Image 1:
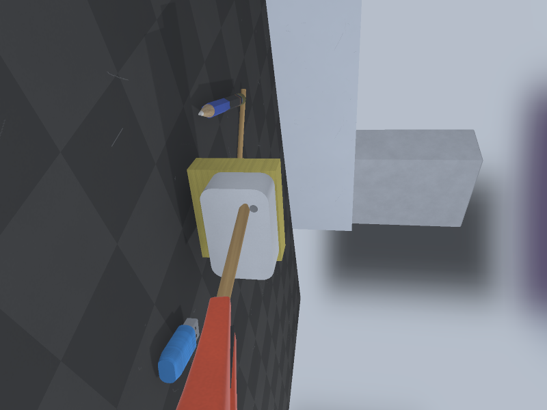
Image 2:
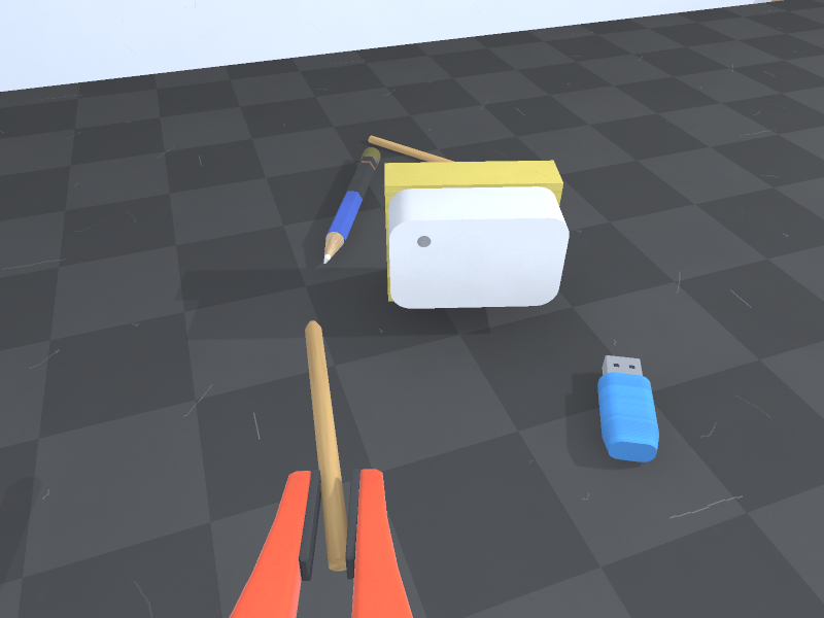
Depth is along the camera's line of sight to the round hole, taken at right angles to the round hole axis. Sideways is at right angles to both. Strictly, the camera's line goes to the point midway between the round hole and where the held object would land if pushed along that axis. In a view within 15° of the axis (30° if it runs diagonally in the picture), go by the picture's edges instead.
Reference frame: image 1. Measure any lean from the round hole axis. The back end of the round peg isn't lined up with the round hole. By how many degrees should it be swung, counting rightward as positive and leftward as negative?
-7°

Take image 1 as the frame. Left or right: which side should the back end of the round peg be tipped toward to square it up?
Left

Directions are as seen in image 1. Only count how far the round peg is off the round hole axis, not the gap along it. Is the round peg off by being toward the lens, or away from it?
Toward the lens, 33 mm.

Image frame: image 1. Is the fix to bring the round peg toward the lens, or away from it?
Away from the lens, 33 mm.

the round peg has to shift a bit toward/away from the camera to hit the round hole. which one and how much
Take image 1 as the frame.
away, 33 mm

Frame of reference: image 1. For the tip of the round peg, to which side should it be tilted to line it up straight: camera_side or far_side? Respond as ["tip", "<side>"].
["tip", "far_side"]
